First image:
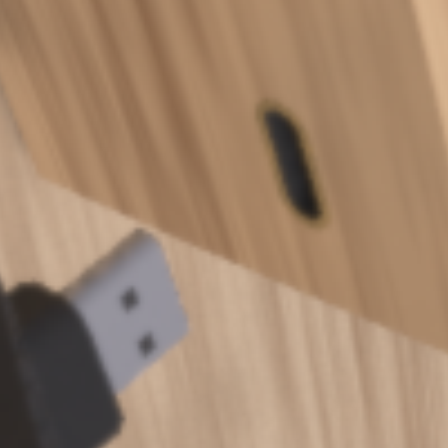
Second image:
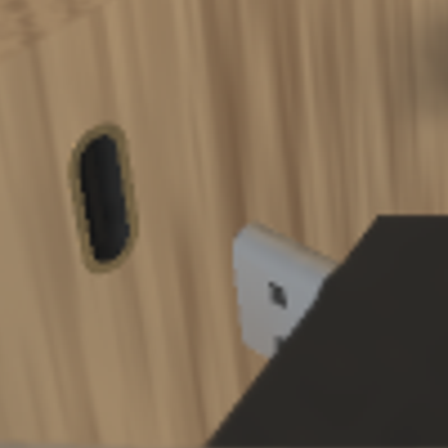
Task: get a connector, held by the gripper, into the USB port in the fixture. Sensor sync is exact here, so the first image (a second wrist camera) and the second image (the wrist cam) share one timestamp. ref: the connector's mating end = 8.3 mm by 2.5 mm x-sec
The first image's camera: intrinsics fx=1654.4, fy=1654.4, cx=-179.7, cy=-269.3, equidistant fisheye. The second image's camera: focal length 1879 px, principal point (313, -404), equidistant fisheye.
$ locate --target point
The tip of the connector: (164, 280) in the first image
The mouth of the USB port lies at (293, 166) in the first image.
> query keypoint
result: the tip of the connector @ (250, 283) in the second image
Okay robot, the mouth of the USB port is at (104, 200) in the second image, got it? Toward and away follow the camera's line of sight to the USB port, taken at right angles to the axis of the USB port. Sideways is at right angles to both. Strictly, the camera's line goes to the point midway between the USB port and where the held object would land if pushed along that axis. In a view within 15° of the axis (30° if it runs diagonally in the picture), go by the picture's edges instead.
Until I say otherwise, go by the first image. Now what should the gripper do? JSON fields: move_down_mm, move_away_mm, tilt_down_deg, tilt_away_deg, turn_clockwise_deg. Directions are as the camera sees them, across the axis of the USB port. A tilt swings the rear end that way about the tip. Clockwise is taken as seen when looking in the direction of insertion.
{"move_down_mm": 0.0, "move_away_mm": 0.0, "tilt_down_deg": 0, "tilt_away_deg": 0, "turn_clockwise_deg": 0}
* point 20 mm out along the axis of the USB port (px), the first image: (57, 371)
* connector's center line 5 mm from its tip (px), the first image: (102, 332)
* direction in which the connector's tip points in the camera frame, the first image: [0.78, -0.46, 0.43]
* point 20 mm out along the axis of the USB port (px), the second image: (375, 350)
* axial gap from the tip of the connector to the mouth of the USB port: 11 mm
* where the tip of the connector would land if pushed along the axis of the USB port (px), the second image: (104, 200)
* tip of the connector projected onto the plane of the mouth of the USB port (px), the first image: (293, 165)
